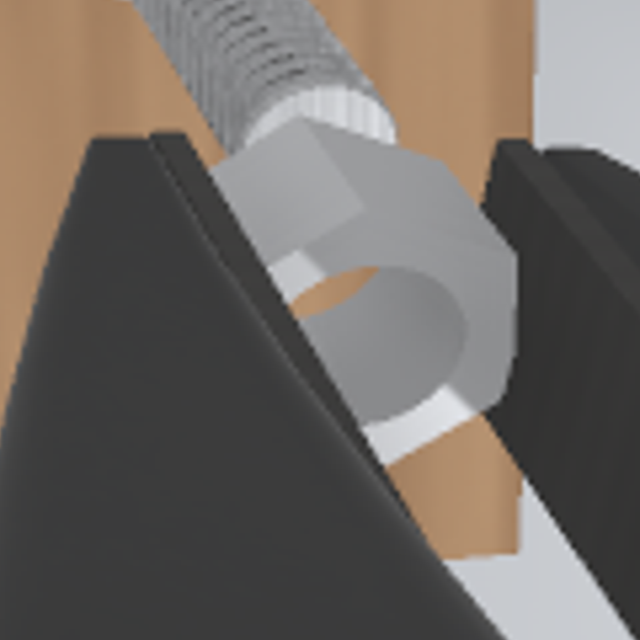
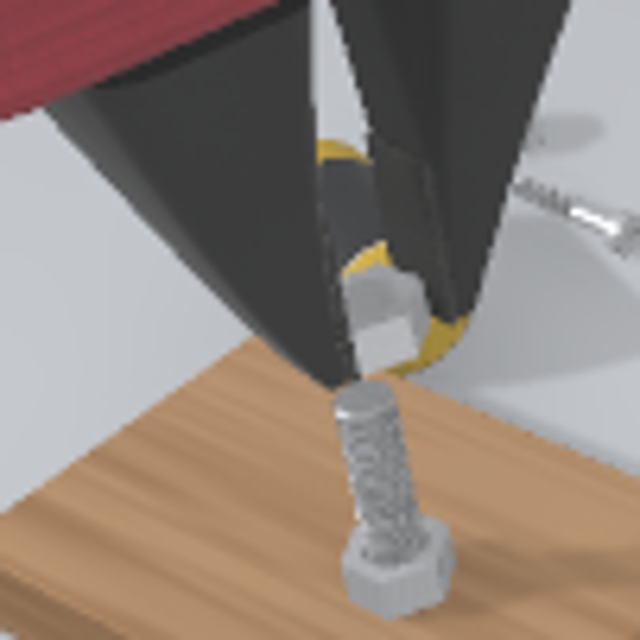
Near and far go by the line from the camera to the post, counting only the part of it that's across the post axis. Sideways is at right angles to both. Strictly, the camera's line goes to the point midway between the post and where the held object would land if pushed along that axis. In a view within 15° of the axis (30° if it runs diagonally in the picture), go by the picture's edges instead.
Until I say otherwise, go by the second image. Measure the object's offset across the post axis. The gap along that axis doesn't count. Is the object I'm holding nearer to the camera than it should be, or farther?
It's farther than it should be.

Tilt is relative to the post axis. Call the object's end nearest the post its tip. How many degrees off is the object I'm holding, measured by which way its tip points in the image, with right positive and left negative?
2.7°

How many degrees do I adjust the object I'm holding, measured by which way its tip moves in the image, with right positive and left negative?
-2.7°

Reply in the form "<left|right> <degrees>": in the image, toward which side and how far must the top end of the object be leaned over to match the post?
right 2.7

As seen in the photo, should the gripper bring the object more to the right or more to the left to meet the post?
It should bring it more to the left.

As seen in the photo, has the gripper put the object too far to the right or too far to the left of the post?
It has put it too far to the right.
